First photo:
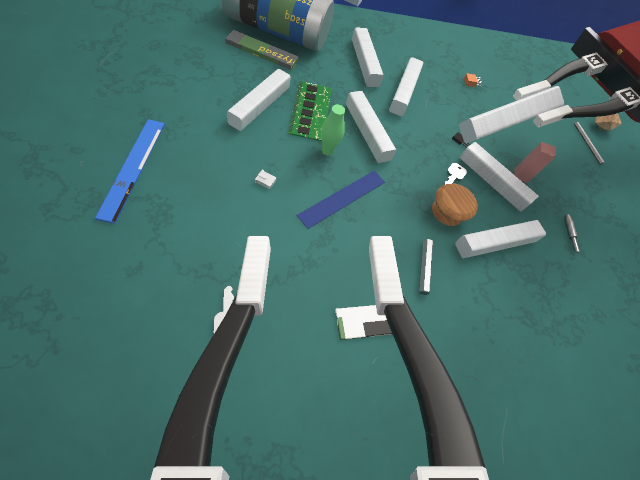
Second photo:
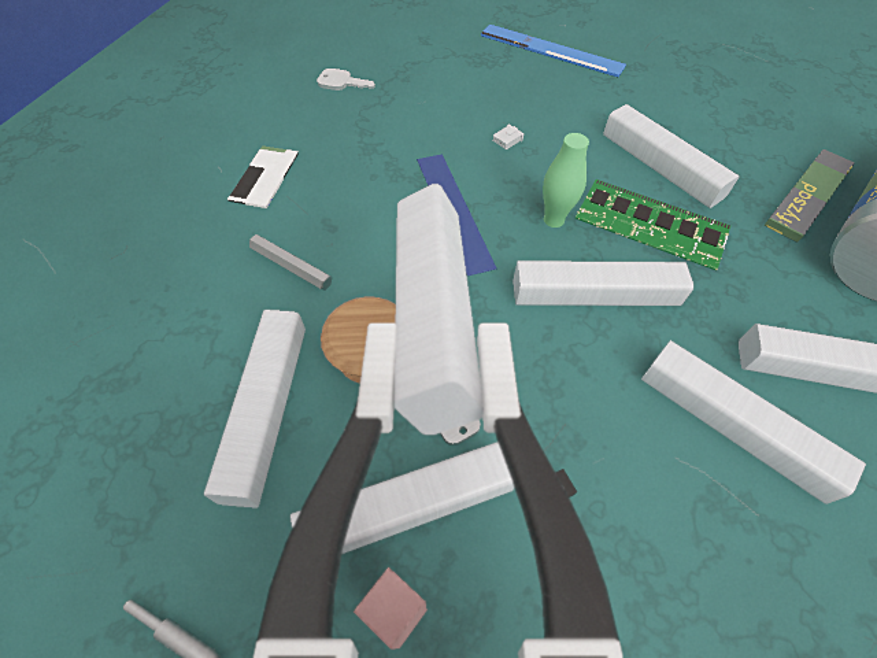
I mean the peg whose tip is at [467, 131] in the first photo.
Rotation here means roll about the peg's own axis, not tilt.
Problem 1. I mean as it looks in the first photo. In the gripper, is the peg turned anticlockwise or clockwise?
Clockwise

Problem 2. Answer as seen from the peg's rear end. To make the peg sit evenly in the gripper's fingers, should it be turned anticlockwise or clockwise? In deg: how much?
Clockwise, 28 deg

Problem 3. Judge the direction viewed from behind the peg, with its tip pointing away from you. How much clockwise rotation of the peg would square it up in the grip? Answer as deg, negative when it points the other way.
28
